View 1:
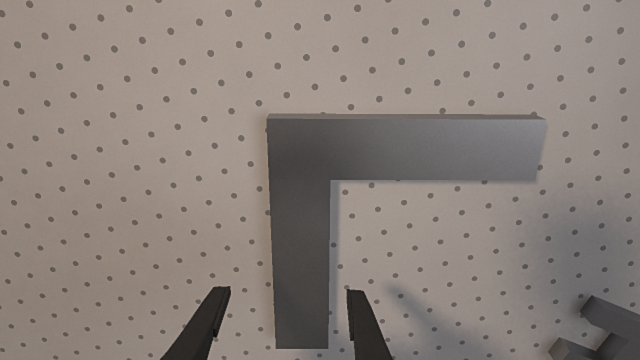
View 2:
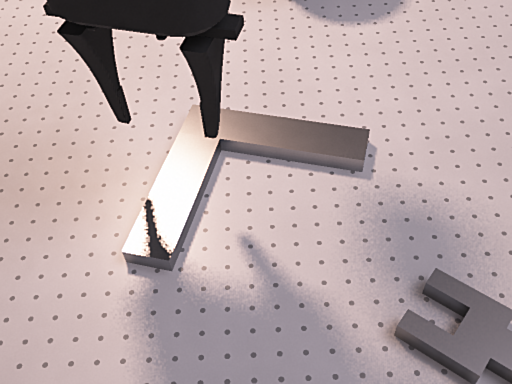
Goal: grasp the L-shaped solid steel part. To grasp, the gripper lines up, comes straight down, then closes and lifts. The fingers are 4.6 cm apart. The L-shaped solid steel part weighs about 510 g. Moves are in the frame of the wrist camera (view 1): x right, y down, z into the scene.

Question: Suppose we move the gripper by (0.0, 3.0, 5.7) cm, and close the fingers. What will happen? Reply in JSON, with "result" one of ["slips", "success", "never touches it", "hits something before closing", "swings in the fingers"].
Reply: {"result": "swings in the fingers"}

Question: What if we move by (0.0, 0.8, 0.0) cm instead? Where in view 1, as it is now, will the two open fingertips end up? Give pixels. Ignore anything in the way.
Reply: (230, 309) and (346, 312)

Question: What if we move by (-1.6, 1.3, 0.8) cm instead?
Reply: (197, 316) and (307, 318)
